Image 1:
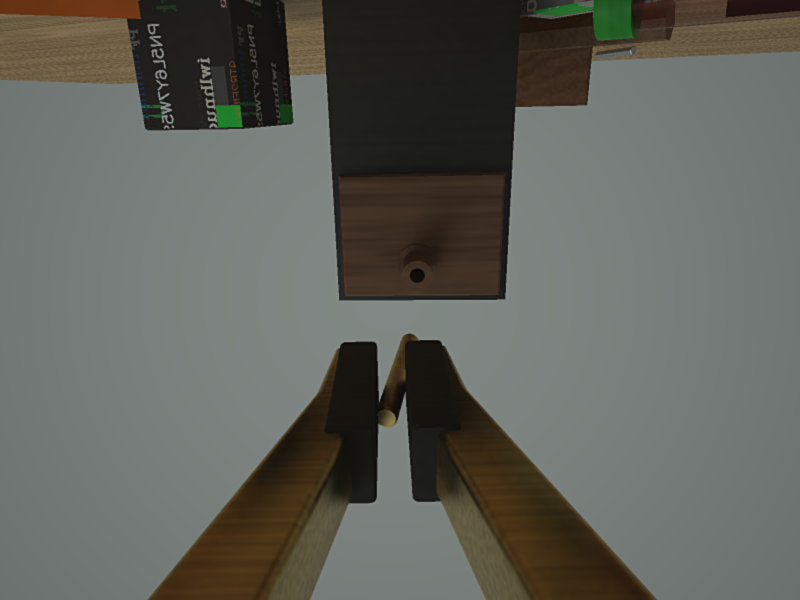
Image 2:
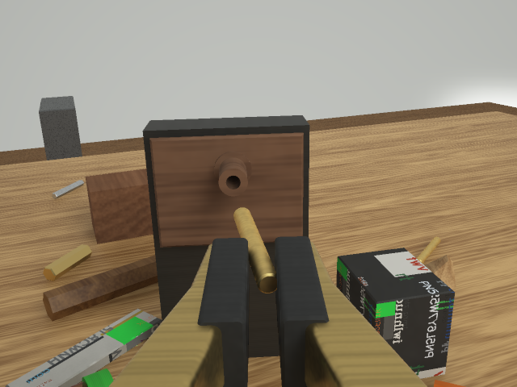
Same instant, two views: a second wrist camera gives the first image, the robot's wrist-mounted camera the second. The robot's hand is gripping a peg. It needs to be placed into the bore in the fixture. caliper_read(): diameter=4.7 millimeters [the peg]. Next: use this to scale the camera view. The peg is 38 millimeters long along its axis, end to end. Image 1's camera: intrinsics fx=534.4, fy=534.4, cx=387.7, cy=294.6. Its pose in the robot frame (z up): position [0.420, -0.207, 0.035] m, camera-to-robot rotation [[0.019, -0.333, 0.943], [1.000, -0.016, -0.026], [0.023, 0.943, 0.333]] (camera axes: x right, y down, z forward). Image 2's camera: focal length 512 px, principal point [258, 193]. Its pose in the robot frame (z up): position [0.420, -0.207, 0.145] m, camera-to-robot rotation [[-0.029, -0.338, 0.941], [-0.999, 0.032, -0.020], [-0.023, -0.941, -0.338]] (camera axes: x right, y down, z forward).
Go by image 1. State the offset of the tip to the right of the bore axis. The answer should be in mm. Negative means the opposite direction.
-2
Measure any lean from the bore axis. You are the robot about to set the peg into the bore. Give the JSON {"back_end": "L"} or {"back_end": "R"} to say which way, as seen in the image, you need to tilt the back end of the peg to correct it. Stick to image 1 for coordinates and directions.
{"back_end": "R"}
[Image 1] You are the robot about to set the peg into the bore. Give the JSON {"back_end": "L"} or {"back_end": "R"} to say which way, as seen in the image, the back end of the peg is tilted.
{"back_end": "L"}
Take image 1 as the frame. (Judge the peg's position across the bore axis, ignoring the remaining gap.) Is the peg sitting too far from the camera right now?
Yes
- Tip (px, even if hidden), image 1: [410, 341]
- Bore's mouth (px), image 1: [417, 275]
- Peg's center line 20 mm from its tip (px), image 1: [399, 376]
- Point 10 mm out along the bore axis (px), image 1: [417, 285]
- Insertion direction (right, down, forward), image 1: [0.05, -0.33, 0.94]
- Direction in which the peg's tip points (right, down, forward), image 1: [0.17, -0.33, 0.93]
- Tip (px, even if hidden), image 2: [241, 214]
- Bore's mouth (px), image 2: [233, 182]
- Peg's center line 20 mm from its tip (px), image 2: [254, 246]
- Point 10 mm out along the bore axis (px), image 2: [233, 192]
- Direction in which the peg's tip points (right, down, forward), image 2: [-0.18, -0.34, 0.93]
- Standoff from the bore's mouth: 42 mm
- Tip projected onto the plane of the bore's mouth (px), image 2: [238, 169]
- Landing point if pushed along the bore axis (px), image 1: [411, 289]
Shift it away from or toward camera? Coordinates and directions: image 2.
Away
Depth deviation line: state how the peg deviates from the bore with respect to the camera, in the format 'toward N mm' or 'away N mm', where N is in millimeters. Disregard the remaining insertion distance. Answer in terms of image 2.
toward 5 mm
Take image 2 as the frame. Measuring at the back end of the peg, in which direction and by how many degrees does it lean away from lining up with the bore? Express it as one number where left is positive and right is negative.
-7°
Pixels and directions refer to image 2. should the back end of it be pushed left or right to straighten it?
left
